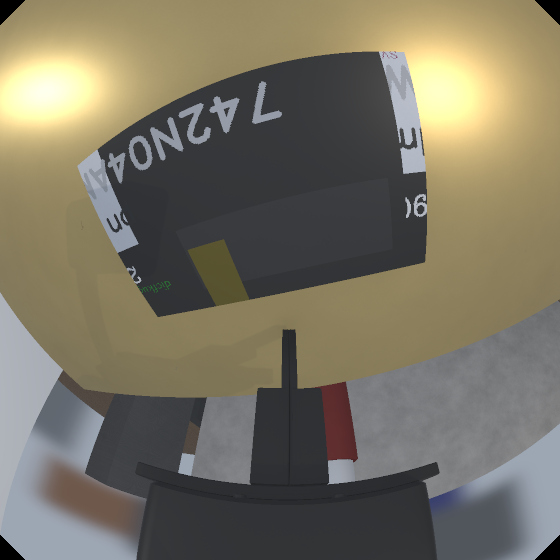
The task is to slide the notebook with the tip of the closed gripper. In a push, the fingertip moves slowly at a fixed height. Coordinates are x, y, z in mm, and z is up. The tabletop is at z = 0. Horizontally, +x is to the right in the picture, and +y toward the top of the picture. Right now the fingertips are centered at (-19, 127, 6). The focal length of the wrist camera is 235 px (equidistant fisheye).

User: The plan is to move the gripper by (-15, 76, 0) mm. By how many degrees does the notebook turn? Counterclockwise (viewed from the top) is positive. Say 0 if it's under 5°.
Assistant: 0

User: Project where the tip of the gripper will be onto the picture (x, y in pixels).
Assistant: (257, 206)

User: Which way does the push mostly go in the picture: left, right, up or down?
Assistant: up

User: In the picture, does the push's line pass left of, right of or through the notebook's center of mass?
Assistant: Through it

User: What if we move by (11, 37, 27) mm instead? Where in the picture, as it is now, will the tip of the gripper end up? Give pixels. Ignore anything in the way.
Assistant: (318, 321)

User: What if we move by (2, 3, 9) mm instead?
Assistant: (291, 341)

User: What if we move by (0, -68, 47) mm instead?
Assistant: (286, 444)
